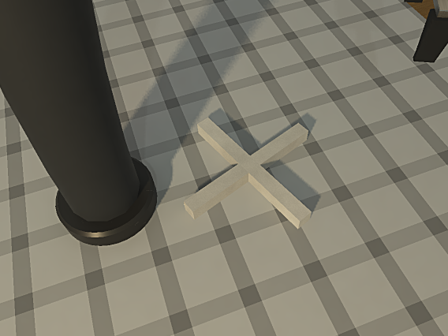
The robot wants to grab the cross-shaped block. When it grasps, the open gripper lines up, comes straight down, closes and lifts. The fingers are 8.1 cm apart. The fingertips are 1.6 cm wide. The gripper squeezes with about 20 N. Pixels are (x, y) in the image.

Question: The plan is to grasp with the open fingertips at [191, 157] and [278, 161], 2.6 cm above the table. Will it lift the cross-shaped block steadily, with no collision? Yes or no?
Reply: No
